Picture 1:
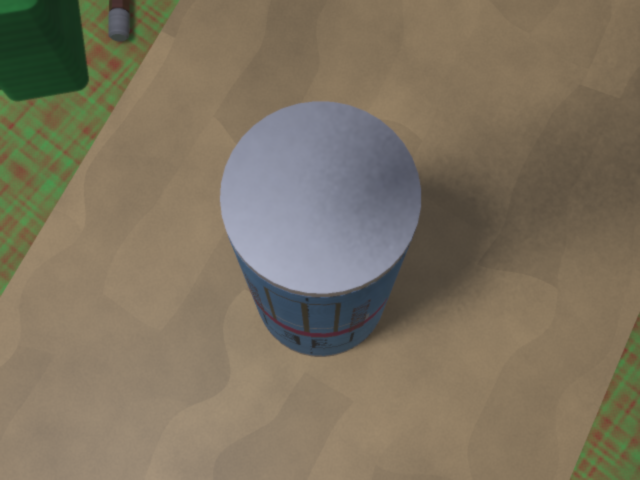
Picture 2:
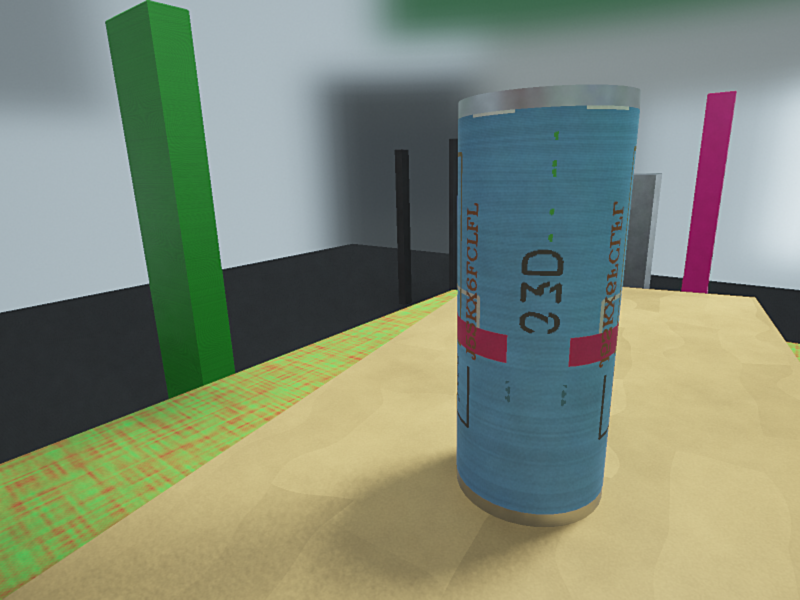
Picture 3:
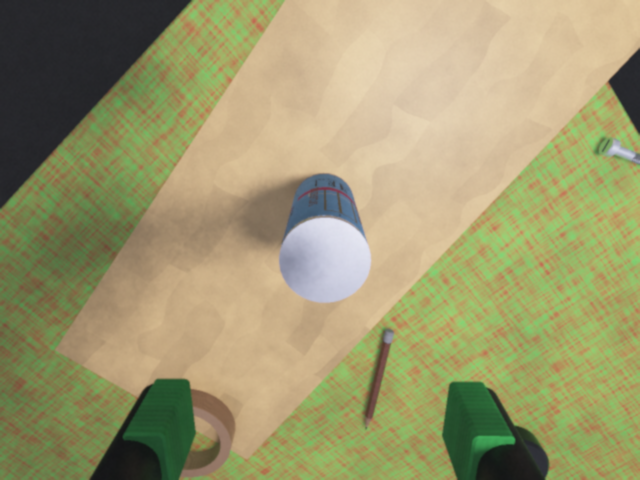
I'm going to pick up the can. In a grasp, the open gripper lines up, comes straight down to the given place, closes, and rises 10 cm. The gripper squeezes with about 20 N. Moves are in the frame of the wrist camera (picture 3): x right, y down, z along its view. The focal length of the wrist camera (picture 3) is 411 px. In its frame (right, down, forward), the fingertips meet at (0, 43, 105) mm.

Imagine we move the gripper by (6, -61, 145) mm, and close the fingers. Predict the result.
A finger catches its edge, and pushes it aside.

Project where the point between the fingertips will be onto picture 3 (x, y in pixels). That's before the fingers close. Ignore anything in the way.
(330, 210)

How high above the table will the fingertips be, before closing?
112 mm

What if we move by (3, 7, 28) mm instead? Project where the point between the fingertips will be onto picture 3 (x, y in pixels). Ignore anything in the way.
(327, 395)

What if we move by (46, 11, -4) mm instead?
(508, 458)

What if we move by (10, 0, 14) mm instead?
(352, 388)

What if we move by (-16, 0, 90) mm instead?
(286, 330)
